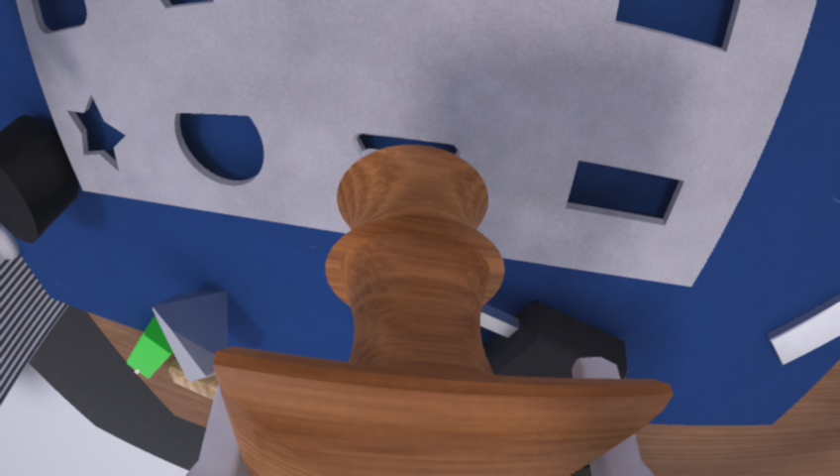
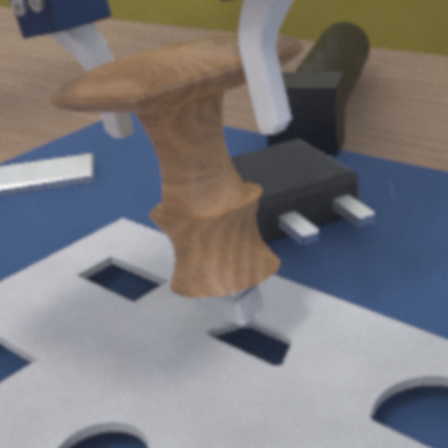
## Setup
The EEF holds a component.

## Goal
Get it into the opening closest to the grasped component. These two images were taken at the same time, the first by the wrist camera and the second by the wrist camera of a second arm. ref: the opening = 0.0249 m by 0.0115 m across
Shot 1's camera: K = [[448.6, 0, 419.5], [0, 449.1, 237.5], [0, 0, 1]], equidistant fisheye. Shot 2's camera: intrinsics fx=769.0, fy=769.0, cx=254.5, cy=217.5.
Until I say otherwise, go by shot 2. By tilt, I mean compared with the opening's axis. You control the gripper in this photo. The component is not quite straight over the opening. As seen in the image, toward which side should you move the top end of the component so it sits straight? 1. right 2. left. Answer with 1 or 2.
1

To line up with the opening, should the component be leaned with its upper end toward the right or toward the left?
Its upper end should be leaned toward the right.

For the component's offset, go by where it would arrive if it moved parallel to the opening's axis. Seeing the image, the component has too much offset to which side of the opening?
The left

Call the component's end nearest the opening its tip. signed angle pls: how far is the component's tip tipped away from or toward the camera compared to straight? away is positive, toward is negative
-10.9°

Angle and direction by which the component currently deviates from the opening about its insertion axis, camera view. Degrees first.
12.6° clockwise

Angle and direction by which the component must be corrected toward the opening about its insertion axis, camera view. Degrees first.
12.6° counterclockwise
